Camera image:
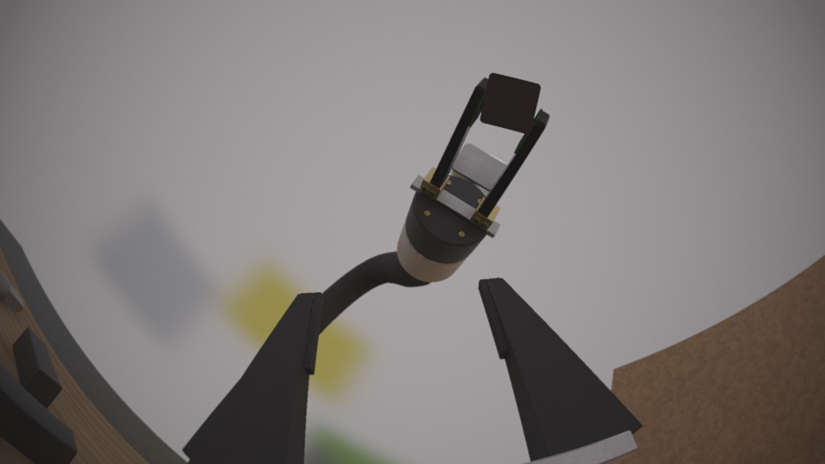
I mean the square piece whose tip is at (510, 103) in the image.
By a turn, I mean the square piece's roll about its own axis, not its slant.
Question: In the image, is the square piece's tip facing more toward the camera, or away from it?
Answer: Toward
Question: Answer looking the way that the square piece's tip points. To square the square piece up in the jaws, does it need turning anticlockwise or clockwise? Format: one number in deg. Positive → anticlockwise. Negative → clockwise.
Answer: 16.6
